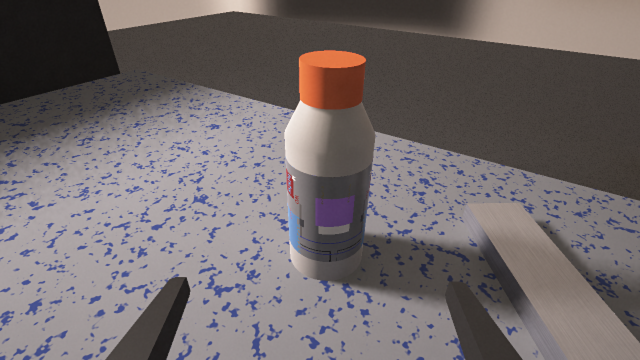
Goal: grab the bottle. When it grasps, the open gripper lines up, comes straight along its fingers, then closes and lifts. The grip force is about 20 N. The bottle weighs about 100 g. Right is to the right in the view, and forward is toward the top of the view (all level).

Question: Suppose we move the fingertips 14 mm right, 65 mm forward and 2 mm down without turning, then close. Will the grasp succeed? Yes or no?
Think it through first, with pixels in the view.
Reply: Open fingertips: (255, 186) and (434, 189)
Their height above the table: 48 mm
Way in: clear.
The fingers overlap it by 21 mm from their tips.
Width at the pads: 42 mm
Once gripped, the pads press on it head-on.
Weight: about 100 g
Center of mass: (328, 184)
The pads can hold that.
Answer: Yes
